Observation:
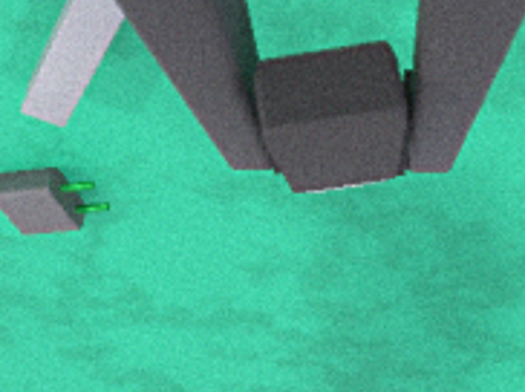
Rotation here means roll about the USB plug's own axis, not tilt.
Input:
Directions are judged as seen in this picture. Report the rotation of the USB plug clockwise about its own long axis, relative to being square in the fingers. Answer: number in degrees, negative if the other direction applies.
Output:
-9.8
